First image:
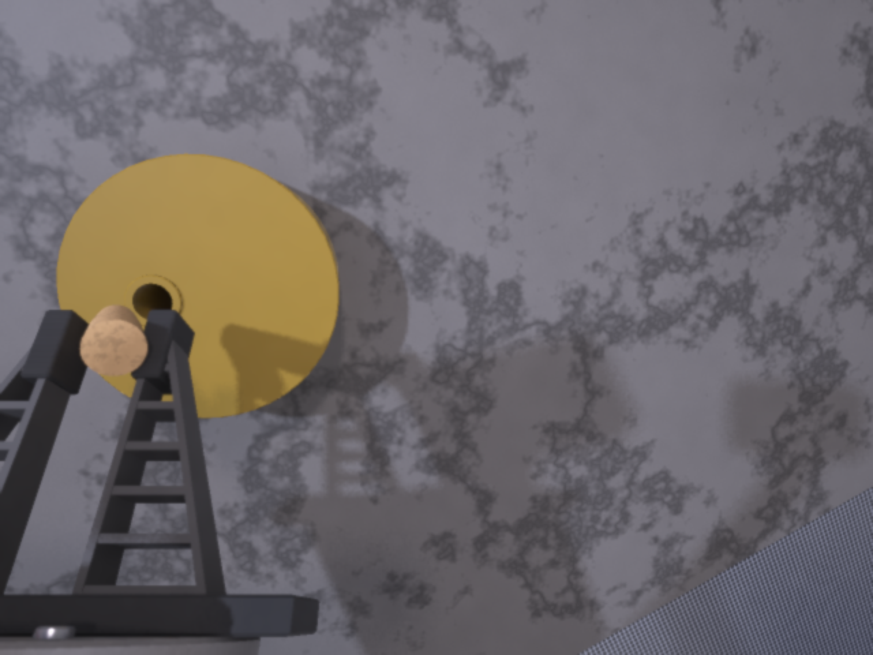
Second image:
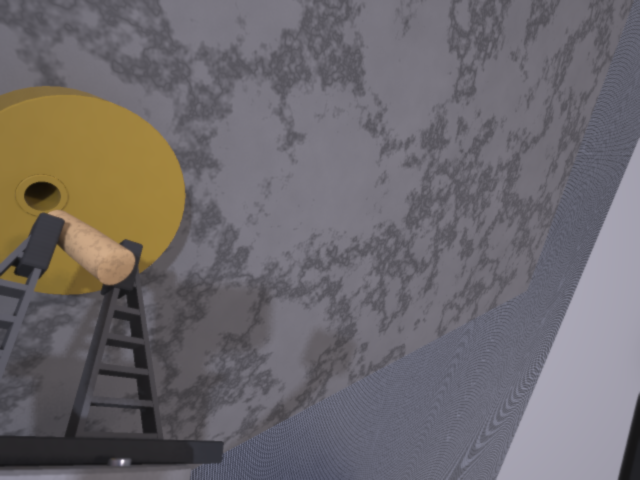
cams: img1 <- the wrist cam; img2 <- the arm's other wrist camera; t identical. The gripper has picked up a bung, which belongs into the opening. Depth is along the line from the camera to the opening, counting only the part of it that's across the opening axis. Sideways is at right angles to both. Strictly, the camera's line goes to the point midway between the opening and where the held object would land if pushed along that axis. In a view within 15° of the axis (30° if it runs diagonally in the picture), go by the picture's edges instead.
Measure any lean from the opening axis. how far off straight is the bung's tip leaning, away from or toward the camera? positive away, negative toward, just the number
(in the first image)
+18°

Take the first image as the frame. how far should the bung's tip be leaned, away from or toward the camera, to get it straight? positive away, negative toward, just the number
-18°

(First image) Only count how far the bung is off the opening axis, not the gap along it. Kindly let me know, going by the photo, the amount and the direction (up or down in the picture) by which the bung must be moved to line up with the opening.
Up, 0.8 mm

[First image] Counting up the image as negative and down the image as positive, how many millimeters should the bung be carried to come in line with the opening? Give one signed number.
-0.8 mm
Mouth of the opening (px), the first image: (152, 302)
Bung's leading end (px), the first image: (116, 322)
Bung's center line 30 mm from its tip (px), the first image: (114, 345)
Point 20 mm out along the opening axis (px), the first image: (127, 313)
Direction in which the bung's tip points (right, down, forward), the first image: [-0.49, -0.17, 0.85]
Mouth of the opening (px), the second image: (42, 196)
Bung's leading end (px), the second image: (55, 222)
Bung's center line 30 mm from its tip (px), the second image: (111, 263)
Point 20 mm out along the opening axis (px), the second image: (52, 212)
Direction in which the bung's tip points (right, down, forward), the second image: [-0.82, -0.42, 0.39]
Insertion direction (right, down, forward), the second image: [-0.64, -0.36, 0.68]
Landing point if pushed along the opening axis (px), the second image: (41, 198)
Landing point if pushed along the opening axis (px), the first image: (153, 305)

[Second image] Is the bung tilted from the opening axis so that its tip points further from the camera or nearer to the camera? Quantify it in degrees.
Nearer, 14 degrees
